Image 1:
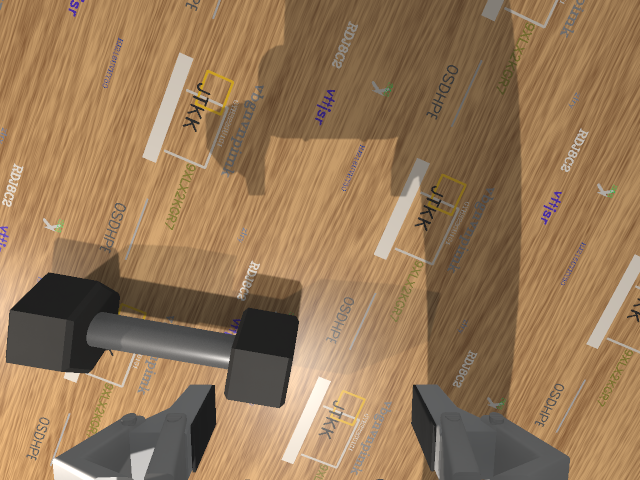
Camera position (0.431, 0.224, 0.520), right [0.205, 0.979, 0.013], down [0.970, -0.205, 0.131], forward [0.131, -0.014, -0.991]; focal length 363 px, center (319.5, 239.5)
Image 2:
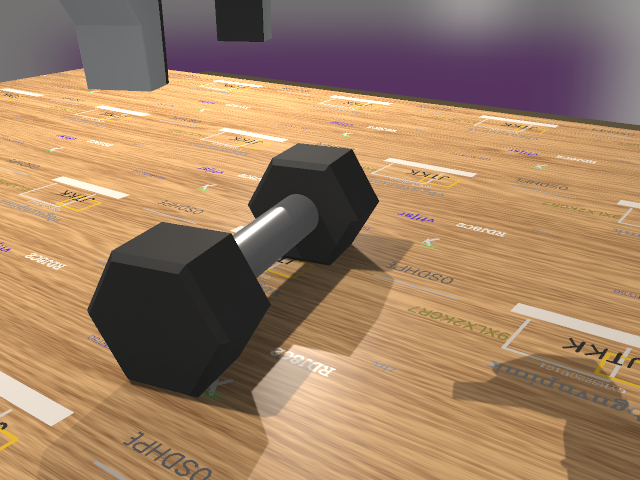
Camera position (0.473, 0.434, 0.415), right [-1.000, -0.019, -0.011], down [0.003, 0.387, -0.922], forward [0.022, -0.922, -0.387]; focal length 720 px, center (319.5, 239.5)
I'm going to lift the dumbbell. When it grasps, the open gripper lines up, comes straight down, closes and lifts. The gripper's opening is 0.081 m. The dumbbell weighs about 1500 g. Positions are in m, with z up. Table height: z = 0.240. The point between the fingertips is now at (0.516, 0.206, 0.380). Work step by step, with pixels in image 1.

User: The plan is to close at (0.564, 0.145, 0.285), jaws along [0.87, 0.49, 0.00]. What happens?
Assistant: Open fingertips: (202, 363) and (282, 445)
Their height above the table: 0.045 m
Way in: clear.
The fingers overlap it by 0.016 m from their tips.
They meet a corner or a slope.
That's too steep for friction to hold.
Answer: It slips out of the fingers as they lift.
